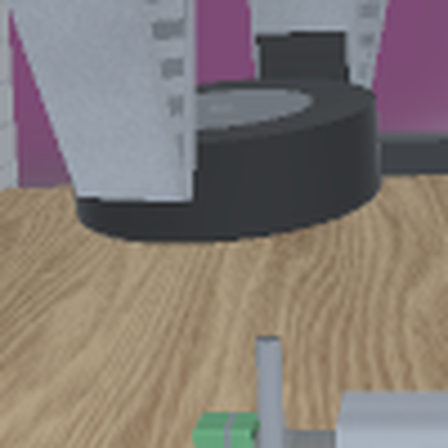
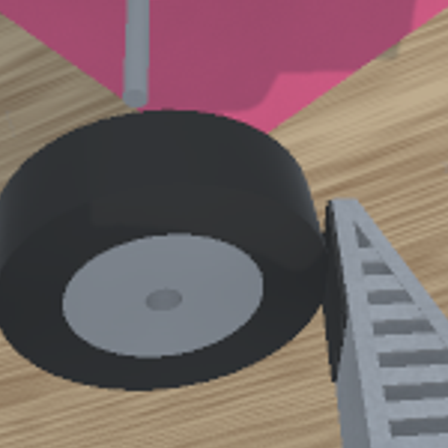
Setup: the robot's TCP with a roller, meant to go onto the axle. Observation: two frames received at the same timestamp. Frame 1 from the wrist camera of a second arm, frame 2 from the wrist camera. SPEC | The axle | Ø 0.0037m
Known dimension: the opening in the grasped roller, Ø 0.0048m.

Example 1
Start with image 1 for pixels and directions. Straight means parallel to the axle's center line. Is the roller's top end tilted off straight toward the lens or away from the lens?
Toward the lens, 6 degrees.
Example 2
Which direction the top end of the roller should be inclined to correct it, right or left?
It should be inclined to the right.
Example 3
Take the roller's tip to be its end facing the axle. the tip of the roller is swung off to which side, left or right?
right
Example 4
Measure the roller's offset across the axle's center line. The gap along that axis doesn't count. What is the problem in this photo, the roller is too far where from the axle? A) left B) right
A
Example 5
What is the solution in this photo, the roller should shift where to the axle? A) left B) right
B
